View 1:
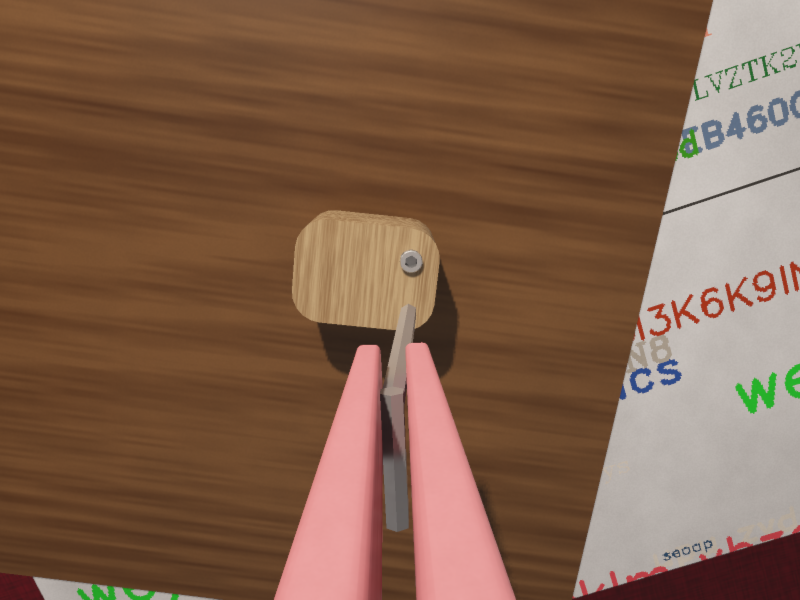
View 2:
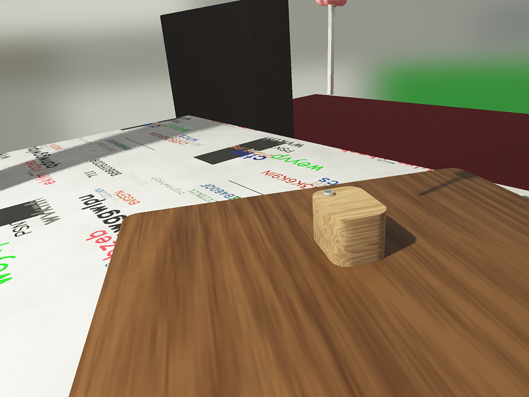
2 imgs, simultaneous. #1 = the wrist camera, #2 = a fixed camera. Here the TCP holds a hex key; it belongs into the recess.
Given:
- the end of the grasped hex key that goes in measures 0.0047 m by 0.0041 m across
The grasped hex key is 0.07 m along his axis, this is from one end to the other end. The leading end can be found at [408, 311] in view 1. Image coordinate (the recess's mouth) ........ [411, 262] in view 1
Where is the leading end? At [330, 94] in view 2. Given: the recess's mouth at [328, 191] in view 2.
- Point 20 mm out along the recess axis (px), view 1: [412, 272]
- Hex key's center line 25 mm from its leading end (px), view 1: [404, 336]
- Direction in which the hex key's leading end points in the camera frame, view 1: [0.06, -0.22, 0.97]
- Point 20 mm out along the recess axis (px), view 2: [328, 166]
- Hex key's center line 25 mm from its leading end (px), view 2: [330, 55]
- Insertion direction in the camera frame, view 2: [0.08, 0.92, 0.38]
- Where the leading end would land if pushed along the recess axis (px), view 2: [331, 192]
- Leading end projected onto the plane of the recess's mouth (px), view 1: [405, 265]

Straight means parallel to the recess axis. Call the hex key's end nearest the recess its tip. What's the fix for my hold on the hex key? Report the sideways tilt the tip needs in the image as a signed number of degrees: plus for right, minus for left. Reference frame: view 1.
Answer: -4°

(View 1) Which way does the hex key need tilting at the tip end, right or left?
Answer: Left

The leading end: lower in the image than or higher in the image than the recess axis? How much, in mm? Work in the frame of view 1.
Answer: 1 mm lower

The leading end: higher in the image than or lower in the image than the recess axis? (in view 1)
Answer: Lower

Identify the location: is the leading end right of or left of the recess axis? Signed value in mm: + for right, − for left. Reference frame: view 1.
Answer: -2

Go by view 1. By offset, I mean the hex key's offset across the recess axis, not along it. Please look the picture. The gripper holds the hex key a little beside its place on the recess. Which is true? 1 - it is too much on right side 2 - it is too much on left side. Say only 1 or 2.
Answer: 2
